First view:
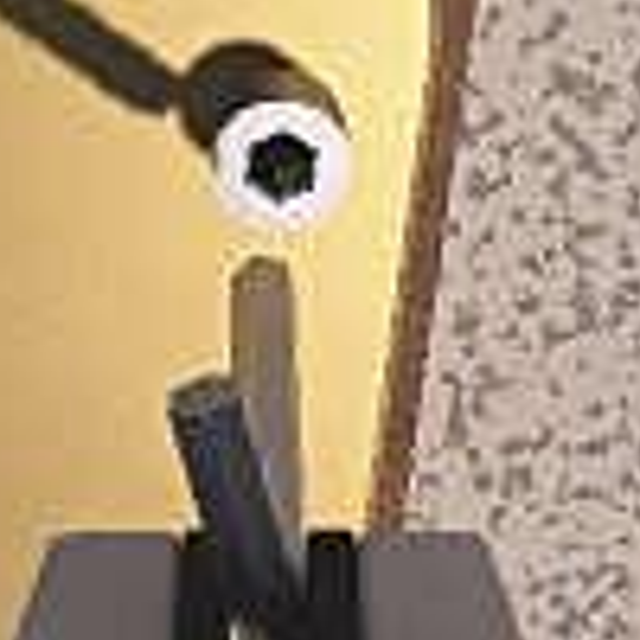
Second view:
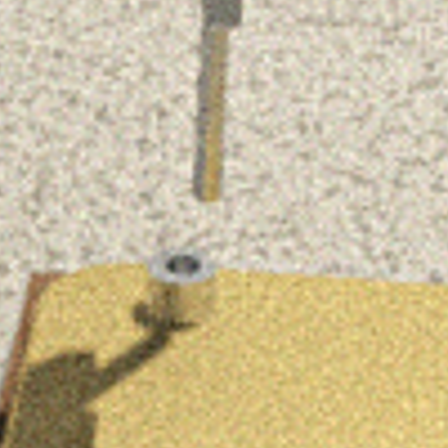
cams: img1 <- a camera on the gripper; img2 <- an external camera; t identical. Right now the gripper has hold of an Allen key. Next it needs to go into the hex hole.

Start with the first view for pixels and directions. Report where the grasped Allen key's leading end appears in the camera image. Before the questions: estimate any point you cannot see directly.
(263, 280)
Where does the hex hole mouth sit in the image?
(281, 166)
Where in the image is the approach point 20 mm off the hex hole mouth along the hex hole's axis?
(287, 307)
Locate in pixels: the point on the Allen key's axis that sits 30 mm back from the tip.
(268, 566)
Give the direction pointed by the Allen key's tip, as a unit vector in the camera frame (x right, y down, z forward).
[-0.01, -0.28, 0.96]
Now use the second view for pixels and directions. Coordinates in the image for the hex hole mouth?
(182, 264)
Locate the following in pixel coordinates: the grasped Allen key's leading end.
(207, 197)
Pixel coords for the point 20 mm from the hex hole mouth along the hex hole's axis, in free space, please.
(182, 121)
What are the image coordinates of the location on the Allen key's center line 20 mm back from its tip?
(214, 53)
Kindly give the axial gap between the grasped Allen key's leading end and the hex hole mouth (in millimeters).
10 mm
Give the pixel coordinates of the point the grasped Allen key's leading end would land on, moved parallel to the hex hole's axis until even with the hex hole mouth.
(206, 270)
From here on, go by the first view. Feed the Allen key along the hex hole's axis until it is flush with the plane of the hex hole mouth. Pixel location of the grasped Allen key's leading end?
(262, 211)
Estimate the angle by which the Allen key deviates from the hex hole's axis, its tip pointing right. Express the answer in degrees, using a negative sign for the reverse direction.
0
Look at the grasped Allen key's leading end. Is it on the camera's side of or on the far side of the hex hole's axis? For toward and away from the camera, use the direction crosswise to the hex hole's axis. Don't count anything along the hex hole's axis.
far side
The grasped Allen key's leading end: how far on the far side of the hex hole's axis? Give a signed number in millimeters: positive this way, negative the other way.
3
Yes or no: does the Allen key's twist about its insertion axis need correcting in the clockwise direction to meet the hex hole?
Yes
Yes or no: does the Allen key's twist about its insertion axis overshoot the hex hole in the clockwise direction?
No
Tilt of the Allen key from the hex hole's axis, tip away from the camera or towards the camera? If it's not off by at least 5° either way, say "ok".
ok
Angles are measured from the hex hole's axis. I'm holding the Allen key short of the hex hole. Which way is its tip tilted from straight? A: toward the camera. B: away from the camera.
A
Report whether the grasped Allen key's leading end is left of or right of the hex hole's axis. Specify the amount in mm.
left, 1 mm
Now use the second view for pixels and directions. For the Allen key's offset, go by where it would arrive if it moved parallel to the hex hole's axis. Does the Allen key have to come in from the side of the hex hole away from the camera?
No
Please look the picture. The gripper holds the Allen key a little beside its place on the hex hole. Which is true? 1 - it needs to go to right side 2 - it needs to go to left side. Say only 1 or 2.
2
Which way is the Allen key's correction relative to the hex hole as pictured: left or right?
Left
